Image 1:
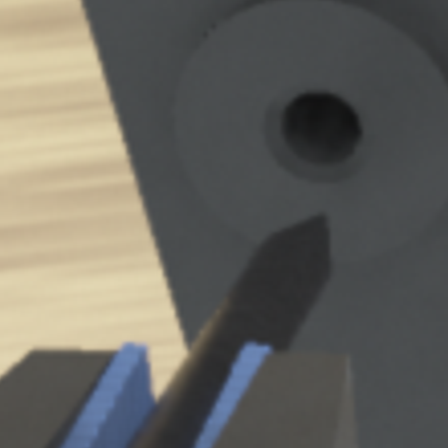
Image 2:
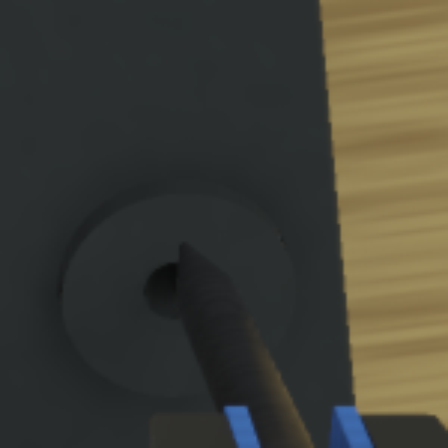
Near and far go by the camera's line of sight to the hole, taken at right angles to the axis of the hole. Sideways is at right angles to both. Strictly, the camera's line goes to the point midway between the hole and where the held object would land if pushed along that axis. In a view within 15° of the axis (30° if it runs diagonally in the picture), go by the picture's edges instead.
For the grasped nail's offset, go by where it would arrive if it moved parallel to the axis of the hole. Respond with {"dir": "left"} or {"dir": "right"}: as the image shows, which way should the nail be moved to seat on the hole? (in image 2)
{"dir": "left"}
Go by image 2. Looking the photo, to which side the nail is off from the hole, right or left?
Right
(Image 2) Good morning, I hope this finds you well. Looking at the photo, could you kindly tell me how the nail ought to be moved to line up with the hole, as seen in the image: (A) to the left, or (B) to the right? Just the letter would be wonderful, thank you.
A
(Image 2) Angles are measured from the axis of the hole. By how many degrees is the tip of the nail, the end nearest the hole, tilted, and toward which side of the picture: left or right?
3.5° to the left
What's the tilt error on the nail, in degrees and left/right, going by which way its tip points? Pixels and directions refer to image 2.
3.5° left
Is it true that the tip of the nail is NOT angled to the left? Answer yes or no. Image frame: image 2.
no
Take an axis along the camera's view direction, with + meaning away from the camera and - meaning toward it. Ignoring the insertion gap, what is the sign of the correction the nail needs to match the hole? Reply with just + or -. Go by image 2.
+
